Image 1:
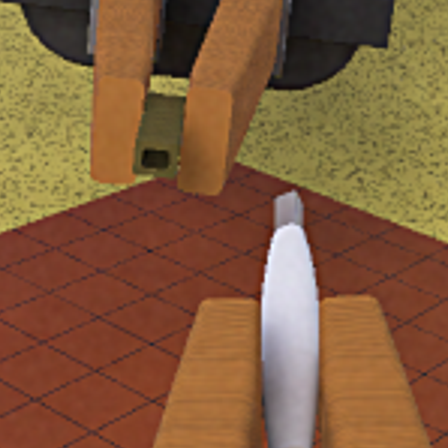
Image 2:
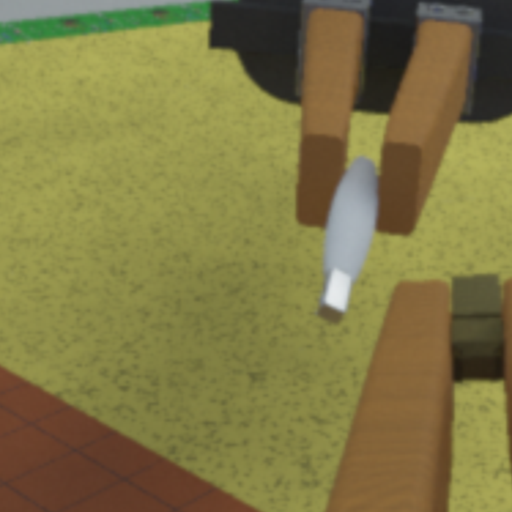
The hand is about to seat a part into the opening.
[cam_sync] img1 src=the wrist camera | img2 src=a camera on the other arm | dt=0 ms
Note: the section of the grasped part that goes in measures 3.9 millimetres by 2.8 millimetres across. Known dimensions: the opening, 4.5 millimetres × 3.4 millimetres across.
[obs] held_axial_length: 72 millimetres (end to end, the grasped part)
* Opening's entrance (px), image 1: (155, 159)
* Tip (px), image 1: (288, 201)
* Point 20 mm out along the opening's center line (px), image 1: (145, 211)
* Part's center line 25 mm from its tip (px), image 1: (289, 271)
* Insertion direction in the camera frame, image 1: [-0.03, -0.40, 0.92]
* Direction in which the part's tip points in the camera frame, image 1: [-0.03, -0.40, 0.92]
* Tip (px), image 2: (330, 313)
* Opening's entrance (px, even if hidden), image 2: (476, 293)
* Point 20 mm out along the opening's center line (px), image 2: (474, 243)
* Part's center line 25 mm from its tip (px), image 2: (344, 252)
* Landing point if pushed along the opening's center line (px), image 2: (329, 320)
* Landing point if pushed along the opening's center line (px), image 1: (287, 195)

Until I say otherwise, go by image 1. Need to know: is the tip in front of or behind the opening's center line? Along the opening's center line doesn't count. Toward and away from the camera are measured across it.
Behind

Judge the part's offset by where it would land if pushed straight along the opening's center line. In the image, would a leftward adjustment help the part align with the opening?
Yes

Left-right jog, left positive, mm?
22 mm

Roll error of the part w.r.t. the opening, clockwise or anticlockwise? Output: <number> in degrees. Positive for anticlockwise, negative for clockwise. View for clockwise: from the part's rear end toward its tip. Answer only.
+31

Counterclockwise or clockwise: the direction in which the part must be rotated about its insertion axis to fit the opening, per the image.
clockwise

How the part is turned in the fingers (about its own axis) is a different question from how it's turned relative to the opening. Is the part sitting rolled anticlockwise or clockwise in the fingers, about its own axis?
Anticlockwise
